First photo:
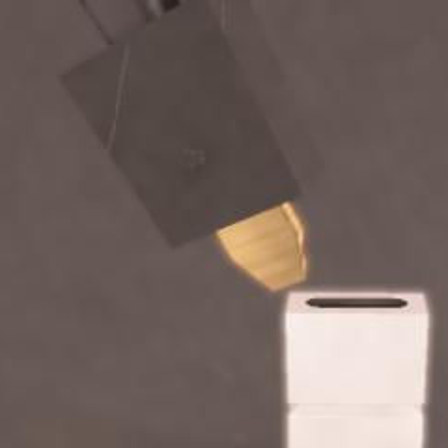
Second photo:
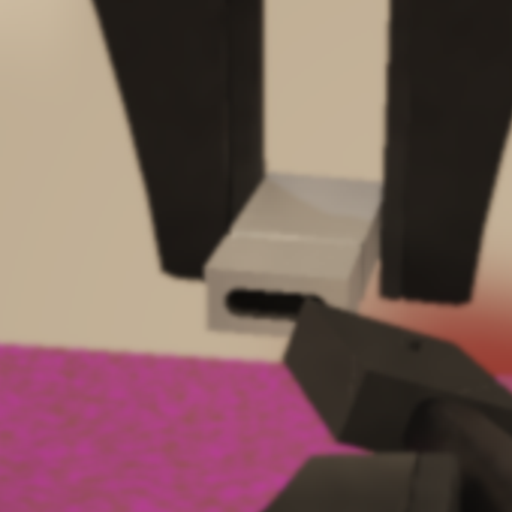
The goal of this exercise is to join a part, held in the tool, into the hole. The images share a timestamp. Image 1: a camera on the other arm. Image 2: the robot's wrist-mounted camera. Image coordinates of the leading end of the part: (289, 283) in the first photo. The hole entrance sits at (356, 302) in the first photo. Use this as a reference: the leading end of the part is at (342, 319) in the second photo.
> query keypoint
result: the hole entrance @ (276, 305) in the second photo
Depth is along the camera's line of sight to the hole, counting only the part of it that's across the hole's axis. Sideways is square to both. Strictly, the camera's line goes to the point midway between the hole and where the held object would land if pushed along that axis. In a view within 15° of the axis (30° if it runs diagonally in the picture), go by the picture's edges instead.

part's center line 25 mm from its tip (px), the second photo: (484, 476)
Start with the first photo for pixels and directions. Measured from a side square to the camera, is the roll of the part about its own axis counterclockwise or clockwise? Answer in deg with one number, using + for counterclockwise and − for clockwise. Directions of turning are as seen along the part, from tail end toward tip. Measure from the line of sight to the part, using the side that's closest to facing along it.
-34
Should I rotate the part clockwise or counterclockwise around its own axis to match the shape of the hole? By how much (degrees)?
counterclockwise, 22°
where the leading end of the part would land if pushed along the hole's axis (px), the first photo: (289, 301)
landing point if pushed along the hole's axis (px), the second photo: (345, 312)
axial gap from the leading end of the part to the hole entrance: 1 mm
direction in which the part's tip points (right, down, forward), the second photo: [-0.44, -0.41, 0.80]
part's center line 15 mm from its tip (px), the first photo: (177, 82)
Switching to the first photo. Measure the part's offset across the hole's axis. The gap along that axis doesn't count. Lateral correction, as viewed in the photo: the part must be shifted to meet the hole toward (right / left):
Right
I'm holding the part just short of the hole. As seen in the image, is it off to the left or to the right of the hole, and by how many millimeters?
To the left, 5 mm
